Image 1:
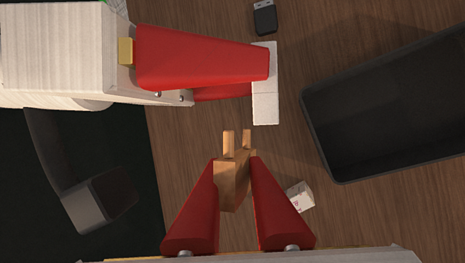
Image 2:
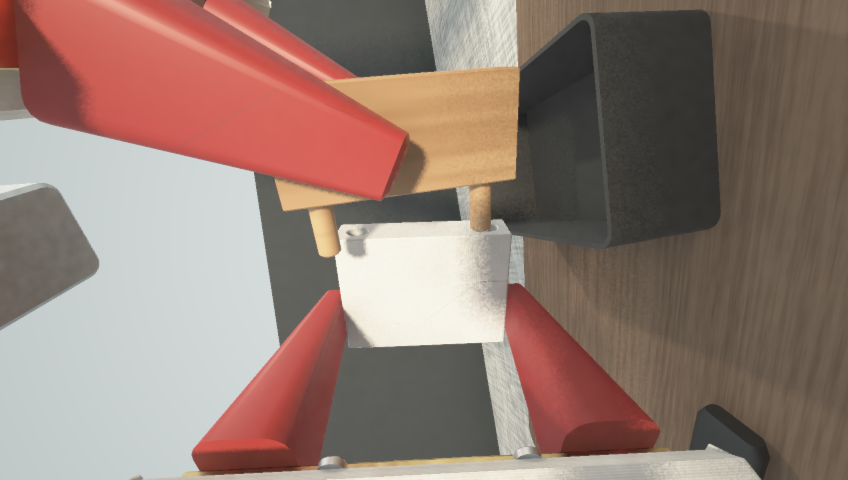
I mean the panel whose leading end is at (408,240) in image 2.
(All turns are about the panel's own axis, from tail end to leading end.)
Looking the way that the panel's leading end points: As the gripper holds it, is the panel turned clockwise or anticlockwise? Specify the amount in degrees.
Anticlockwise, 17 degrees
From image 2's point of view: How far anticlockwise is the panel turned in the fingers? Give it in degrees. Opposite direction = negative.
17
